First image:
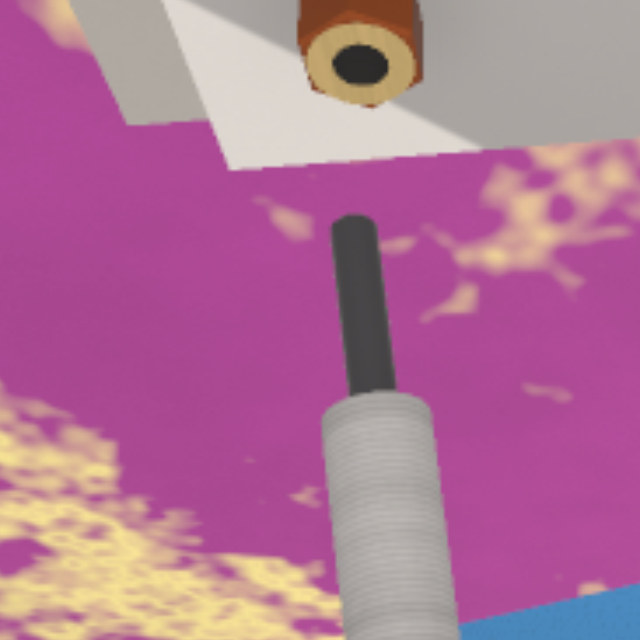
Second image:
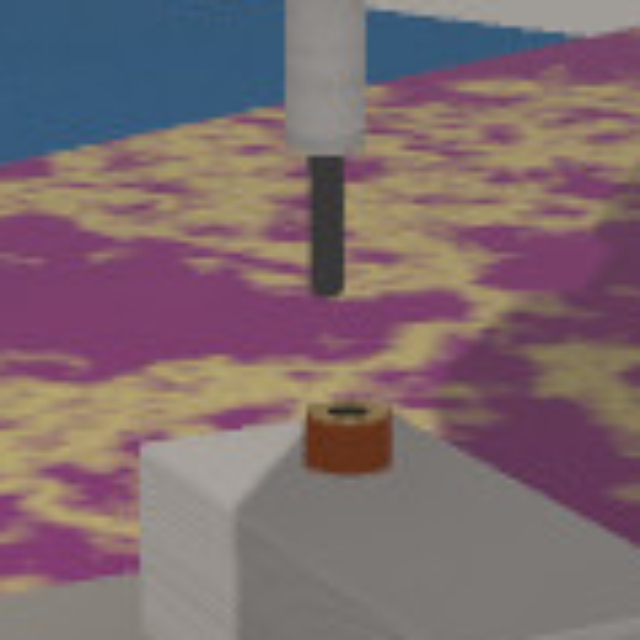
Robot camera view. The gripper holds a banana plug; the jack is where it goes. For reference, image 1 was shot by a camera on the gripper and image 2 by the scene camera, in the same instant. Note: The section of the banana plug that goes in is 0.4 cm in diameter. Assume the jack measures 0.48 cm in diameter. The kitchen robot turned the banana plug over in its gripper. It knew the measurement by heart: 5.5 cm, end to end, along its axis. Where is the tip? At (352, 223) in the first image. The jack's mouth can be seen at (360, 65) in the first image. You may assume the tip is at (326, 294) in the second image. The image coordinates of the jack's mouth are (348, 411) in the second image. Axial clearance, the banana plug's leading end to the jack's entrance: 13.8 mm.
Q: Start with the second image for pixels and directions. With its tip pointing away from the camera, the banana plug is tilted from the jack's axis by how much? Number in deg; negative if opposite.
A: 8

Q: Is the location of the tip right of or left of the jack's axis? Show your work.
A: Tip at (326, 294), jack at (348, 411)
Gap along the axis ≈ 13.8 mm
Pushed straight in, it lands at (325, 412)
Its miss has a component of 23.2 px left
Scale that way ≈ 8.85 px/mm
Offset = 23.2 / 8.85 = 2.6 mm
=> left

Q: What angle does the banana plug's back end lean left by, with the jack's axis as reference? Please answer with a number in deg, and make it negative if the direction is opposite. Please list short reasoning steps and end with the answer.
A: Tip at (326, 294)
30 mm back along its center line: (325, 38)
If it were straight, that would be at (328, 30)
The difference has a component of 2.3 px left
At about 9.14 px/mm, that's 2.3 / 9.14 = 0.3 mm
Its back end leans asin(0.3 / 30) = 1° that way, so its tip points right
=> 1

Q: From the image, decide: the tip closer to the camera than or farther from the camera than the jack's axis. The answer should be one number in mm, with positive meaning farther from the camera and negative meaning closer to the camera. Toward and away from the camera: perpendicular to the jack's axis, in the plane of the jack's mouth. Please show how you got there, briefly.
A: The second image: tip at (326, 294), jack at (348, 411)
The first image: tip at (352, 223), jack at (360, 65)
Let g be the gap along the axis, d the offset away from the second image's camera, and s the offset to the right in the second image
s ≈ -2.6 mm
In the second image it looks 13.0 mm out along the axis: 0.96 g + 0.29 d = 13.0
In the first image it looks -0.3 mm across the axis (right is positive): -0.96 d + 0.27 s = -0.3
Solving: g = 13.7 mm, d = -0.4 mm
=> -0.4
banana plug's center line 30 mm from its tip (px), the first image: (392, 557)
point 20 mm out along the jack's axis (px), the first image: (355, 268)
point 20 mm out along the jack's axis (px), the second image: (350, 239)
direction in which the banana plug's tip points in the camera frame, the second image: [0.00, 0.95, 0.31]
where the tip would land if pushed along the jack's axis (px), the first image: (356, 88)

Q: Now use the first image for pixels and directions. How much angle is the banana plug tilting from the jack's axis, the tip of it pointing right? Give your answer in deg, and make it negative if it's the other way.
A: -7

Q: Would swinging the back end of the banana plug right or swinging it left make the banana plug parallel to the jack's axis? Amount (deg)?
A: left, 7°
